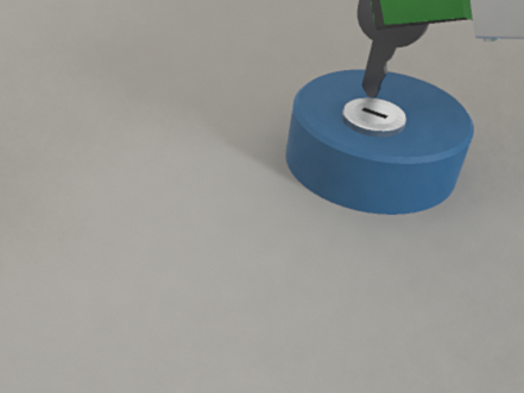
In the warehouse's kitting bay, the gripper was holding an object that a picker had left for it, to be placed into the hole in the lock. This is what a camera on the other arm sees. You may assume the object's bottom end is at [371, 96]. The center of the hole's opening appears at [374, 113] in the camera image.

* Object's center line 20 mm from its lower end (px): [385, 42]
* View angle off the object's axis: 67°
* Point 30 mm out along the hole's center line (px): [394, 30]
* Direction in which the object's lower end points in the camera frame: [-0.07, 0.79, 0.60]
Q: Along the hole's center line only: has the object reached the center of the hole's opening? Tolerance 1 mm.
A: Yes
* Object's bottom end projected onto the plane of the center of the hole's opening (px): [371, 97]
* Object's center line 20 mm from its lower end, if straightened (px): [384, 43]
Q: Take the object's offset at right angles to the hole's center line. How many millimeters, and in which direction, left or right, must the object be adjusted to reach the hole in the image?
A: 2 mm, right
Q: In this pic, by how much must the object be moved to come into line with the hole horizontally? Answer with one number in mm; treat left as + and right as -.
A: -2 mm
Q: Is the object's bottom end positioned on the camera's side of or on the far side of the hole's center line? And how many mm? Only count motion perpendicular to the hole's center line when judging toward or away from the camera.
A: Far side, 11 mm
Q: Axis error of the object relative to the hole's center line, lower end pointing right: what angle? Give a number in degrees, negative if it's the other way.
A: -1
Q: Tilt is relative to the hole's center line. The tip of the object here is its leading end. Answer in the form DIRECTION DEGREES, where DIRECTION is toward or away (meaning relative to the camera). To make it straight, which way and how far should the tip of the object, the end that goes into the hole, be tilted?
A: away 5
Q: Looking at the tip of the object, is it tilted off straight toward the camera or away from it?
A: Toward
